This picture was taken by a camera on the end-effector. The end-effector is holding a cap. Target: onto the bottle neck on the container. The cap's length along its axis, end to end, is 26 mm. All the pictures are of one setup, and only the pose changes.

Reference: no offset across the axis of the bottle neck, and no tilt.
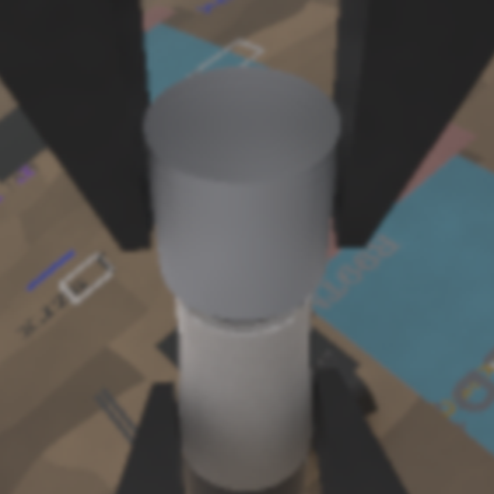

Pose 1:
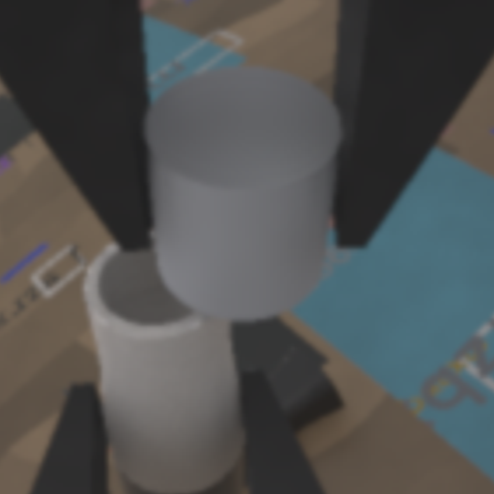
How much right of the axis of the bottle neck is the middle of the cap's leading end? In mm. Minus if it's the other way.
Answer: +13.1
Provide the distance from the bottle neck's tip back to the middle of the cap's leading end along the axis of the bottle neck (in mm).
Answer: 1.2 mm

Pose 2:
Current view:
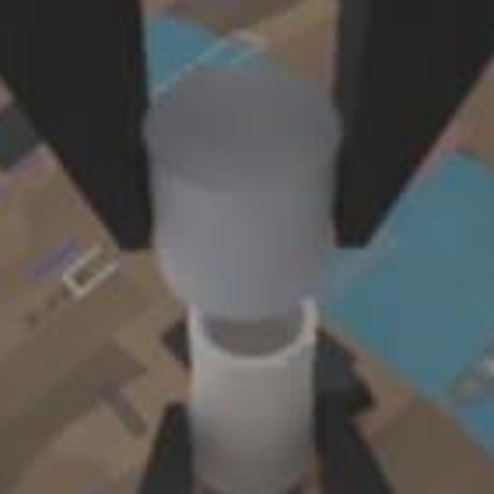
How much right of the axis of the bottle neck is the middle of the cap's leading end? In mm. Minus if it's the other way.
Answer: -1.6
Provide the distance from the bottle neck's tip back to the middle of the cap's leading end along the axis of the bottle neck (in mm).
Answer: 15.9 mm
